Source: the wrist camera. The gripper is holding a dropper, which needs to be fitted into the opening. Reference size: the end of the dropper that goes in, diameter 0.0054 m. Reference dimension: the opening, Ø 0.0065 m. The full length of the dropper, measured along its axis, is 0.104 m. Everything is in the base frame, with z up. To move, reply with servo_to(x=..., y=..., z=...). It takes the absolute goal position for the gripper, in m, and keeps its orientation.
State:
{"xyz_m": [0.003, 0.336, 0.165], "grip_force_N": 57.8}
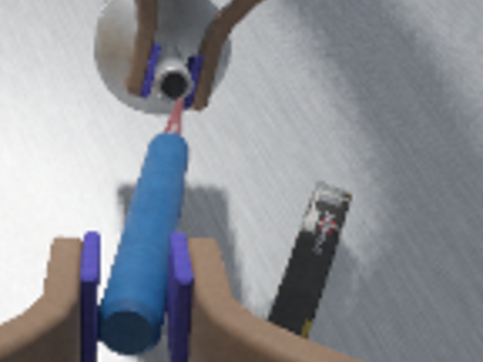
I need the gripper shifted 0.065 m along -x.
servo_to(x=-0.062, y=0.336, z=0.165)
